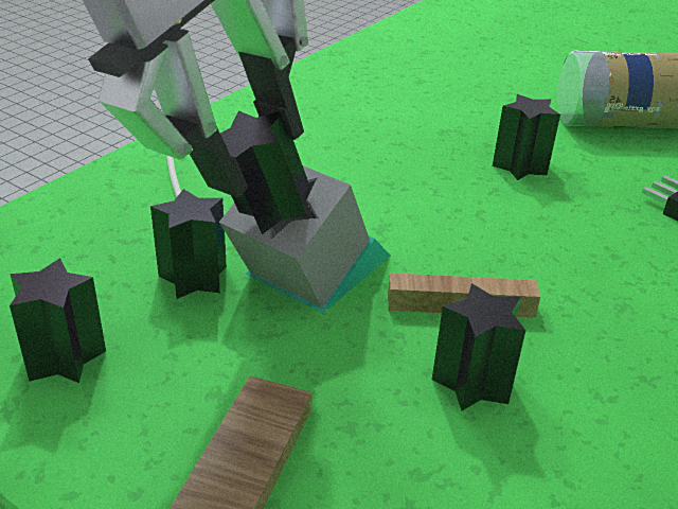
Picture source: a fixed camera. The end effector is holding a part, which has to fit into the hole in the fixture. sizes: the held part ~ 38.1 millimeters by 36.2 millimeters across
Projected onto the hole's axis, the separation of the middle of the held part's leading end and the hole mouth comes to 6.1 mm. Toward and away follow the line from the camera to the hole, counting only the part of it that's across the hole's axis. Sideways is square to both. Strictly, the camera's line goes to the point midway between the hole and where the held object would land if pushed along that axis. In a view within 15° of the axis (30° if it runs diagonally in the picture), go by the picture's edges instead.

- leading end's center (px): [277, 205]
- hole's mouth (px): [284, 203]
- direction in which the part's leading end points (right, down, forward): [0.24, 0.68, 0.70]
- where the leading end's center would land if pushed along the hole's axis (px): [280, 212]
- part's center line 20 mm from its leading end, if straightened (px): [265, 181]
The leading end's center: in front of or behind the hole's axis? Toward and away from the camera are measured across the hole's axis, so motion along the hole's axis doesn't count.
in front
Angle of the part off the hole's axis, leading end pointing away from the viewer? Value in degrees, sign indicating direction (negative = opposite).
-11
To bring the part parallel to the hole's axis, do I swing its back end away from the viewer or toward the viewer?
toward
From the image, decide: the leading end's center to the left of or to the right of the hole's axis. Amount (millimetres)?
3.8 mm left
